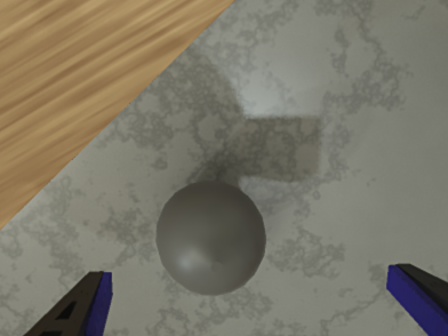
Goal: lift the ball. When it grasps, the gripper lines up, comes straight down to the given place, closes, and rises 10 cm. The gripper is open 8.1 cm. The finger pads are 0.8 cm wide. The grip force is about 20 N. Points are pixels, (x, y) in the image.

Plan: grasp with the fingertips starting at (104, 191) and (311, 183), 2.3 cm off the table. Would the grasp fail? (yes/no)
yes
